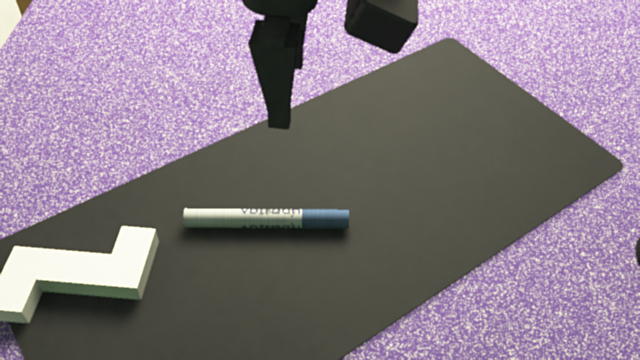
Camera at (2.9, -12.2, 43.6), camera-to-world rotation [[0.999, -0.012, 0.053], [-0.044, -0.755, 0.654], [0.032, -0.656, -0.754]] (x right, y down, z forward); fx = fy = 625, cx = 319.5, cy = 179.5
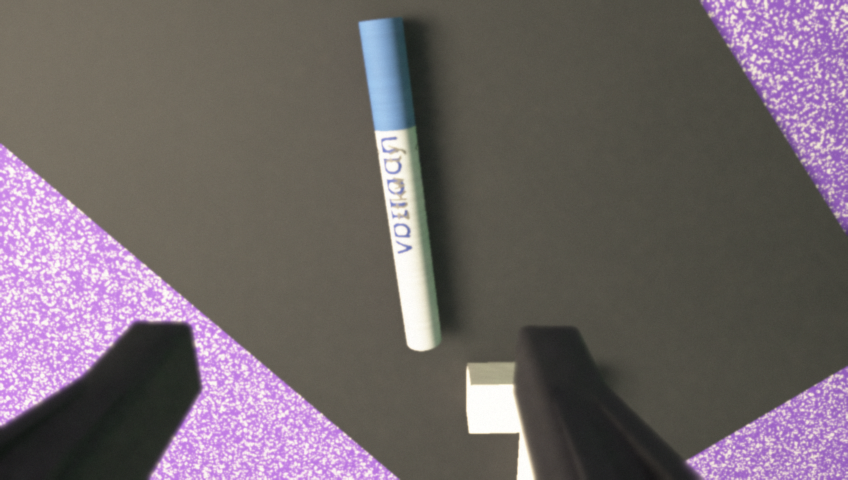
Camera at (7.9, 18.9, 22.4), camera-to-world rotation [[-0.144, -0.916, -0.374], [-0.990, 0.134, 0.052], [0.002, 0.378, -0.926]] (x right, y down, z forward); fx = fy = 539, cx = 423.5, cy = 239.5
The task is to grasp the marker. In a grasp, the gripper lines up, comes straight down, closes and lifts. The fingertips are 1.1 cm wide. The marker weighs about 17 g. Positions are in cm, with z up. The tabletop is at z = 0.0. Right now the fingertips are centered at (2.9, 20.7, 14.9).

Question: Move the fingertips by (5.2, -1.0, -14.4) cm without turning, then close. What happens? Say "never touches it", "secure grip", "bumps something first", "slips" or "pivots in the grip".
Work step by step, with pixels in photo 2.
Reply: Open fingertips: (332, 15) and (470, 17)
Their height above the table: 0.5 cm
Way in: clear.
The fingers overlap it by 1.1 cm from their tips.
Width at the pads: 1.6 cm
Once gripped, the pads press on it head-on.
Weight: about 17 g
Center of mass: (404, 197), 6.8 cm horizontally from the middle of where it's gripped
The pads can hold that.
Answer: secure grip

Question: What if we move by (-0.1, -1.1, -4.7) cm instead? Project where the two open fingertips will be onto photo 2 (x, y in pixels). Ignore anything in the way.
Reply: (317, 246) and (529, 249)
